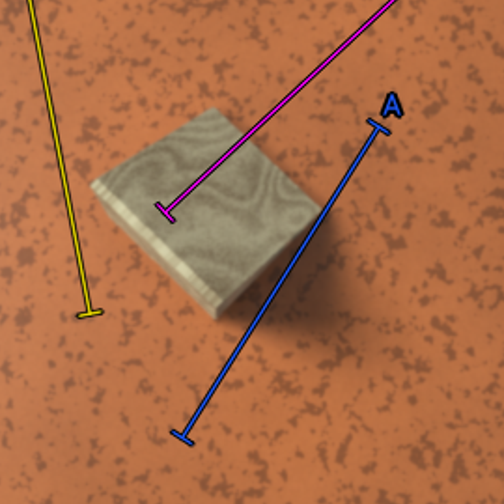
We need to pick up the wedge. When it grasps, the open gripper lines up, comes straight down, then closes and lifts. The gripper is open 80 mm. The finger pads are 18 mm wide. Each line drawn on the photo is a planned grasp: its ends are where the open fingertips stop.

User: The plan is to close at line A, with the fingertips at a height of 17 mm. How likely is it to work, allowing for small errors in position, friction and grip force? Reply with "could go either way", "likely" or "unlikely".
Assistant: unlikely
